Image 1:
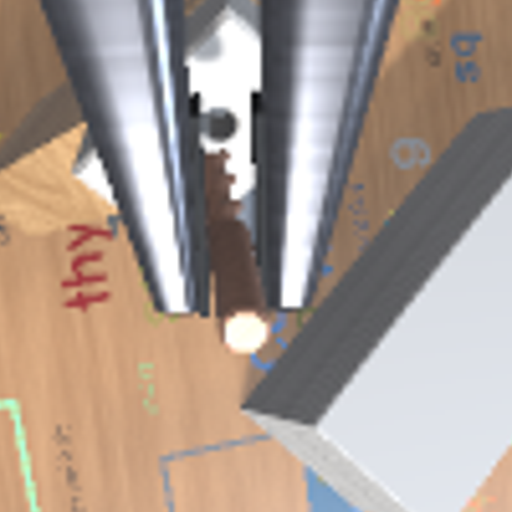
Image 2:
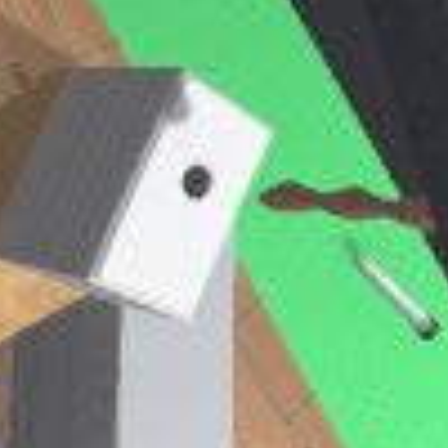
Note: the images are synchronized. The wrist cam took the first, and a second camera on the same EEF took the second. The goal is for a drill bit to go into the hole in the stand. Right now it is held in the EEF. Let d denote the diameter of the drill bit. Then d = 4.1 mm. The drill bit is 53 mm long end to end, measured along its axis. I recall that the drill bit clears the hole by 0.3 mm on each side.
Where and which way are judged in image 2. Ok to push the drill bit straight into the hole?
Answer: No. Tilt the drill bit's back end 3 deg toward the bottom of the picture, pivoting on its leading end. Then push it straight in.
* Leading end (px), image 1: (214, 157)
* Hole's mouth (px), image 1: (218, 124)
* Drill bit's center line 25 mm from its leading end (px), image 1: (225, 222)
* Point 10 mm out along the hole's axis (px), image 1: (219, 146)
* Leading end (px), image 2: (269, 194)
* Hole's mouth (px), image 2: (198, 181)
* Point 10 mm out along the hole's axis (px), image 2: (248, 188)
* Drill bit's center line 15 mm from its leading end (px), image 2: (363, 204)
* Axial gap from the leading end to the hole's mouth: 14 mm
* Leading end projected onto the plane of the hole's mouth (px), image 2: (194, 182)
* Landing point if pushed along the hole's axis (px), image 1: (214, 125)

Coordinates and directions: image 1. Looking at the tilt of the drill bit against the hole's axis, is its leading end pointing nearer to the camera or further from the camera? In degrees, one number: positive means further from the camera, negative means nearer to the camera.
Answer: +2

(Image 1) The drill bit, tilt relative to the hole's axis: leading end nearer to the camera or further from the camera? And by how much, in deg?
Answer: 2 deg further
